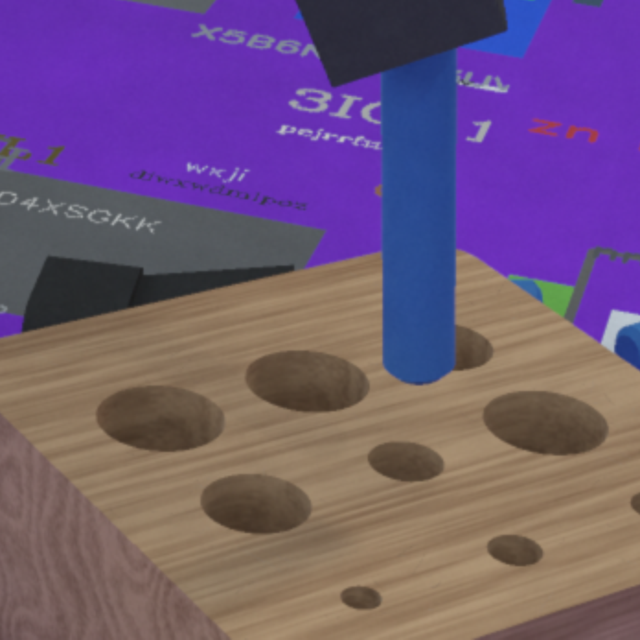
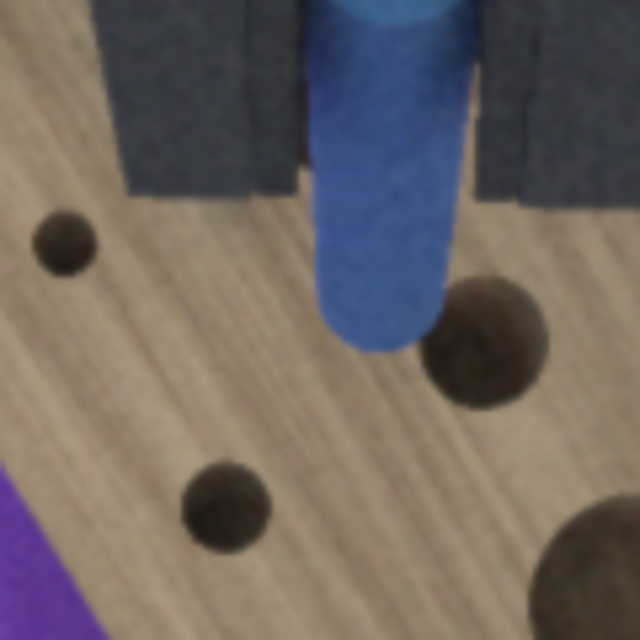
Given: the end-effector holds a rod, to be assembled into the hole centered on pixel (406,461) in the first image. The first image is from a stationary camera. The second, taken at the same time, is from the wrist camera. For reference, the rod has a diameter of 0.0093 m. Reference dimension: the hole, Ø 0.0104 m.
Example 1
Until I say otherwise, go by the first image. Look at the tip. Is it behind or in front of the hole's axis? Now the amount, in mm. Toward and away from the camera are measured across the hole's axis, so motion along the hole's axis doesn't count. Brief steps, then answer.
Tip at [418, 371], hole at [406, 461]
Gap along the axis ≈ 19.0 mm
Pushed straight in, it lands at [404, 498]
Its miss has a component of 37.0 px toward the viewer
Scale that way ≈ 3.91 px/mm
Offset = 37.0 / 3.91 = 9.5 mm
Answer: in front, 9.5 mm

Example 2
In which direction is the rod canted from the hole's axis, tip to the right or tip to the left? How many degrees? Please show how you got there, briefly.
Tip at [418, 371]
30 mm back along its center line: [418, 164]
If it were straight, that would be at [443, 159]
The difference has a component of 23.9 px to the left
At about 8.07 px/mm, that's 23.9 / 8.07 = 3.0 mm
Its upper end leans asin(3.0 / 30) = 6° that way, so its tip points to the right
Answer: right, 6°

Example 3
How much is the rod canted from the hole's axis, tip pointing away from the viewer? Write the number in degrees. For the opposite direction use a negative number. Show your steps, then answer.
If it were straight, the rod would be seen about 61° from end-on
It's seen about 58° from end-on
Its upper end leans 61 - 58 = 3° toward the viewer, so its tip points away from the viewer
Answer: 3

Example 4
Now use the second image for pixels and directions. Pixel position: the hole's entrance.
[483, 343]

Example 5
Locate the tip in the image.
[380, 293]

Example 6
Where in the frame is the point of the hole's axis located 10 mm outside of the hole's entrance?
[497, 323]

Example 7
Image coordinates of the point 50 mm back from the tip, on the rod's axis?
[392, 44]

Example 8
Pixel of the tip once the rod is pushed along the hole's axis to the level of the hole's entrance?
[364, 332]

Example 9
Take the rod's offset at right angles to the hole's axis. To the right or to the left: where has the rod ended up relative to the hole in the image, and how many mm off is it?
To the left, 9.4 mm

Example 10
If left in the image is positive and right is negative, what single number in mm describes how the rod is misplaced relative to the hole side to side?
+9.4 mm

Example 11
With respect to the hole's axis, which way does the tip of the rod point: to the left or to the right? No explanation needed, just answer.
right

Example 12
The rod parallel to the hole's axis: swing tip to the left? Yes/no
yes
